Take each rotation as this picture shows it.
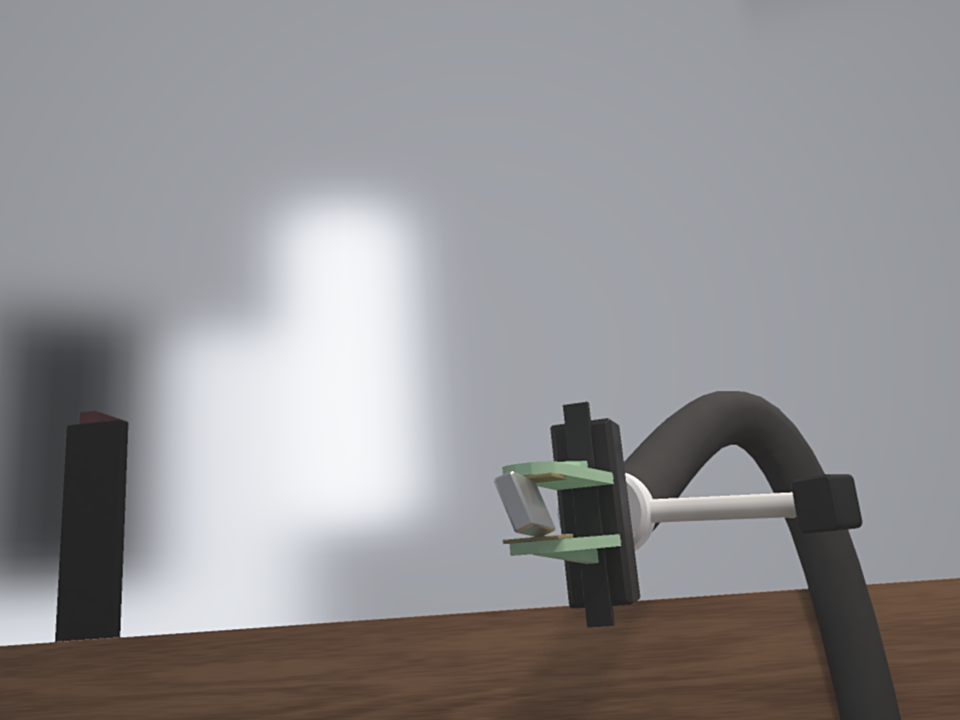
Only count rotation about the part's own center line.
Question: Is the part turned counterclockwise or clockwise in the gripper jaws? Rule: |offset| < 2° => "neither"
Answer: Counterclockwise

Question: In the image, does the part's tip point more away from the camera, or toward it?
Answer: Toward
